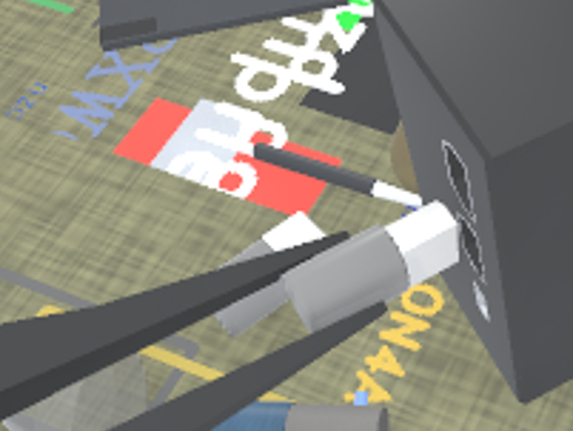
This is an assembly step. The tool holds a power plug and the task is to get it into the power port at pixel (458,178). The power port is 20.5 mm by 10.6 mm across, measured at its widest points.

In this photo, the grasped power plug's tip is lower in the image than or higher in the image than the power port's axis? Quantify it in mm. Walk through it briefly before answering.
Tip at [448, 228], power port at [458, 178]
Gap along the axis ≈ 1.8 mm
Pushed straight in, it lands at [454, 225]
Its miss has a component of 40.1 px down in the image
Scale that way ≈ 4.11 px/mm
Offset = 40.1 / 4.11 = 9.8 mm
Answer: lower, 9.8 mm
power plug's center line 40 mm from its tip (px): [310, 302]
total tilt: 5 degrees
